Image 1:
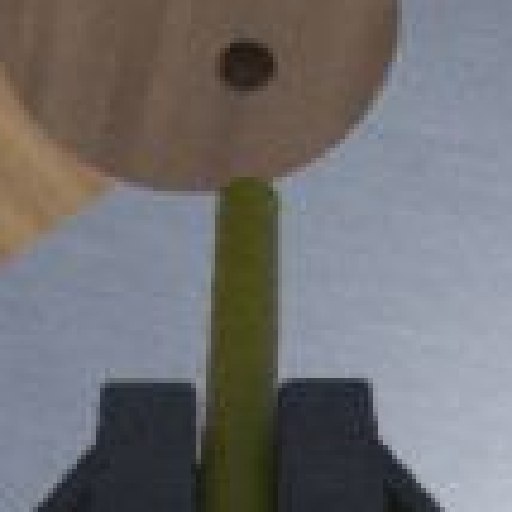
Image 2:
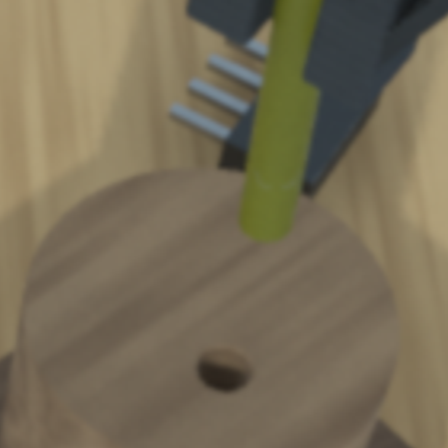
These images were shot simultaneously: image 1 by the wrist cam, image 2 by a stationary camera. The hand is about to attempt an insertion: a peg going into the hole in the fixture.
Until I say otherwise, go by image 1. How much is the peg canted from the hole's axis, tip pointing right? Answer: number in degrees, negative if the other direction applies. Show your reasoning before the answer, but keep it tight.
Tip at (248, 197)
50 mm back along its center line: (237, 493)
If it were straight, that would be at (255, 473)
The difference has a component of 18.5 px left
At about 10.06 px/mm, that's 18.5 / 10.06 = 1.8 mm
Its tail end leans asin(1.8 / 50) = 2° that way, so its tip points right
Answer: 2
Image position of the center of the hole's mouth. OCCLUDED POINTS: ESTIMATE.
(245, 66)
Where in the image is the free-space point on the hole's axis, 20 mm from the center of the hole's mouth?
(247, 136)
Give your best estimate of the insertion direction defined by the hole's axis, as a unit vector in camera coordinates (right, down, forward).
[0.00, -0.55, 0.83]
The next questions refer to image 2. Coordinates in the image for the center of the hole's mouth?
(224, 368)
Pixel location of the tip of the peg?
(264, 224)
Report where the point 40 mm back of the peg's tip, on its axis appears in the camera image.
(299, 39)
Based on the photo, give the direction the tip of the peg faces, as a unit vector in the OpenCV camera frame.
[0.04, 0.48, 0.87]
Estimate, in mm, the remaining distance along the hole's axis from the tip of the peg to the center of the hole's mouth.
35.4 mm
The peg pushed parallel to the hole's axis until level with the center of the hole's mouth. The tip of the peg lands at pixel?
(224, 367)
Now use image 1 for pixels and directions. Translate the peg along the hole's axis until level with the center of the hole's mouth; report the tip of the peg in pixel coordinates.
(245, 66)
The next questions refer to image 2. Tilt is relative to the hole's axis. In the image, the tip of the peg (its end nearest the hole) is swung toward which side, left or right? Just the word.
right
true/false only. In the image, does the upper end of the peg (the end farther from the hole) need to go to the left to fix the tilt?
false
